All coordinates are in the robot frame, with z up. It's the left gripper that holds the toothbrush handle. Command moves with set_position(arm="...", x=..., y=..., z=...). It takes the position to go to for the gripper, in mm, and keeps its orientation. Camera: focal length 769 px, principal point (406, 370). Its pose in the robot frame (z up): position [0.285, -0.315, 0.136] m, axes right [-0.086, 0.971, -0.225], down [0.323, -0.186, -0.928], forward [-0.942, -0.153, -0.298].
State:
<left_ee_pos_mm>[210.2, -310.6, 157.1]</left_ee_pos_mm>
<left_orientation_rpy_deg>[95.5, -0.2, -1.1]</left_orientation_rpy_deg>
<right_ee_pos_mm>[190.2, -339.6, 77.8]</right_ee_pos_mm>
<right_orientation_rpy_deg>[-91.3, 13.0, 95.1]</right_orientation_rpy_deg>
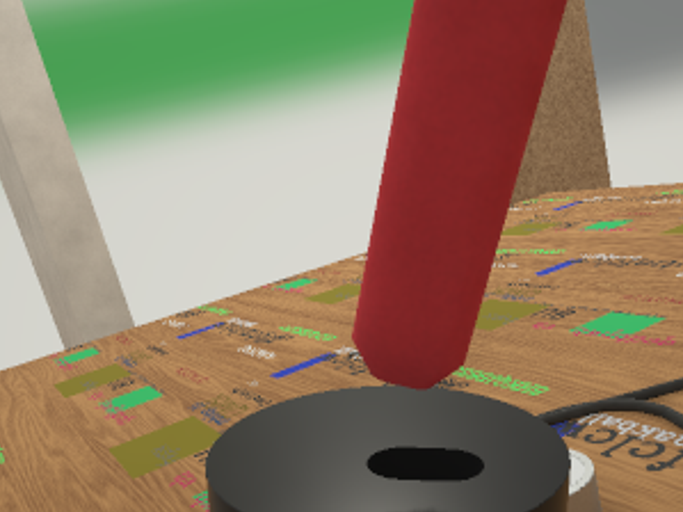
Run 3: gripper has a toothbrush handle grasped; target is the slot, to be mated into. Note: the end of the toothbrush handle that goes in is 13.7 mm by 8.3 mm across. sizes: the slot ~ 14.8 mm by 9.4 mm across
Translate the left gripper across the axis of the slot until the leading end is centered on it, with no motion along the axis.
set_position(arm="left", x=210.2, y=-307.9, z=156.5)
